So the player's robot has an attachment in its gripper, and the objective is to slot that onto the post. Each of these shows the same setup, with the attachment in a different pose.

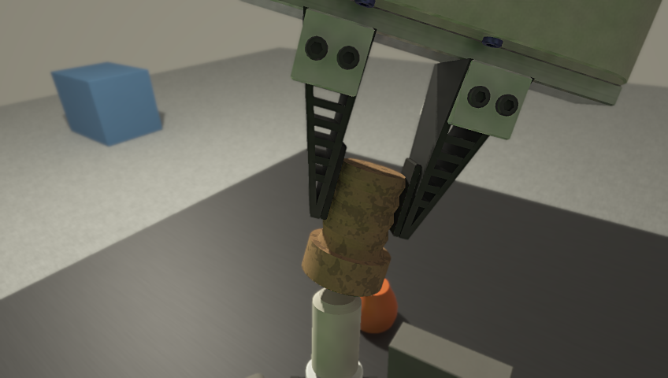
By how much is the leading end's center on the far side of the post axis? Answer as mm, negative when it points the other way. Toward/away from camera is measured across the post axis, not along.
+2.3
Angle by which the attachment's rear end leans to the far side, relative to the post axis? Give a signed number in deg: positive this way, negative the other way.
+4.2
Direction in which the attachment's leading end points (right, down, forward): [-0.27, 0.94, 0.22]

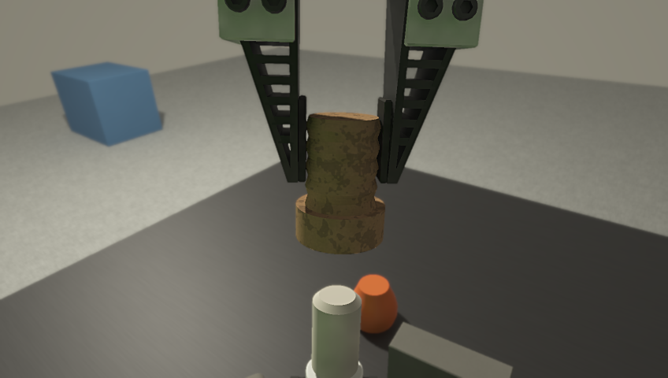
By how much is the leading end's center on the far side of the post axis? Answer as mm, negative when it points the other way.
0.0
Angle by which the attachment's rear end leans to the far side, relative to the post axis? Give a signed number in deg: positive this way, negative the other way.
0.0
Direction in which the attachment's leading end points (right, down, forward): [-0.03, 0.96, 0.29]

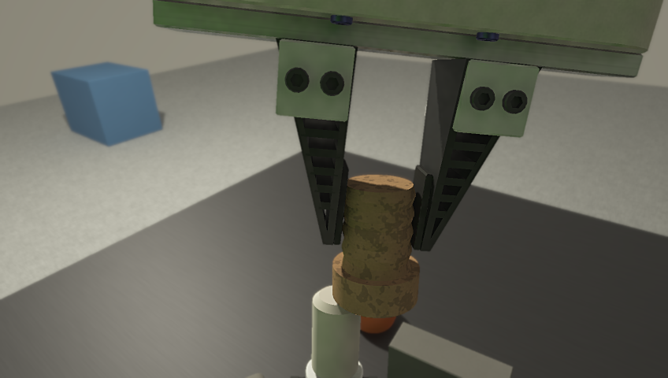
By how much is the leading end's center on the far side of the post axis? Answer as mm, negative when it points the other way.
-1.2
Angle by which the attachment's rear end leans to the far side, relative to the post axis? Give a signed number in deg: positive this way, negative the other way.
+0.7
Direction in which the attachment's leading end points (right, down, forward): [-0.01, 0.96, 0.28]

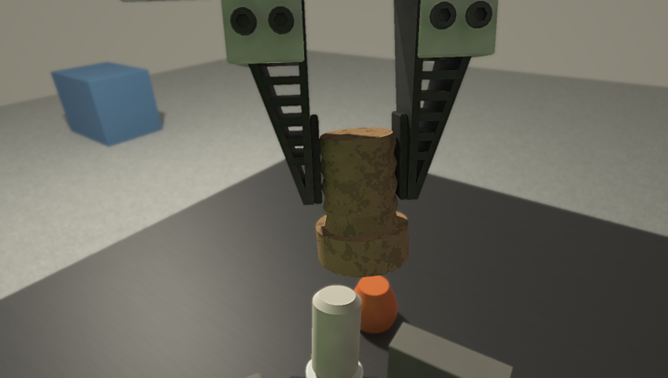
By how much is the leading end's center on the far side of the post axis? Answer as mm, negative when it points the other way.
-4.7
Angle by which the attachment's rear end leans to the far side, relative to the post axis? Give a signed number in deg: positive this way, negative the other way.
-0.7
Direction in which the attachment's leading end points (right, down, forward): [0.08, 0.95, 0.30]

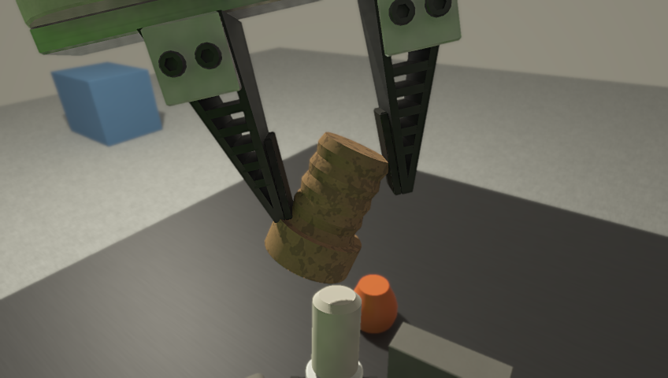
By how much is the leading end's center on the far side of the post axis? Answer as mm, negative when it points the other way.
-4.8
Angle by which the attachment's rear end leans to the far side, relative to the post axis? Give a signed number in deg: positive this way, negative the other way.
+1.7
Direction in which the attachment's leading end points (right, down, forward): [-0.41, 0.88, 0.23]

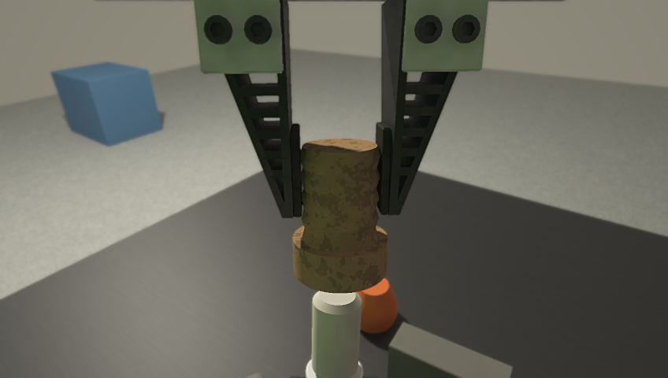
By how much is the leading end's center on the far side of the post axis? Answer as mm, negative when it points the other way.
-9.3
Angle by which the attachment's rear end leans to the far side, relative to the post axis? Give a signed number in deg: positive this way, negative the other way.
-0.2
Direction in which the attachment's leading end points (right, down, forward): [0.01, 0.96, 0.29]

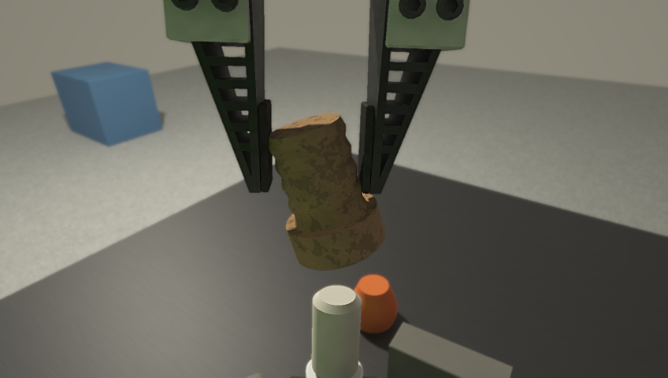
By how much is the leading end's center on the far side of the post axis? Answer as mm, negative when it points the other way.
-6.0
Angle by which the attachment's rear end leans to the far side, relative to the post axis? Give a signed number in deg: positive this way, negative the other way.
-5.1
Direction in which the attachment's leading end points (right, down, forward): [0.27, 0.90, 0.35]
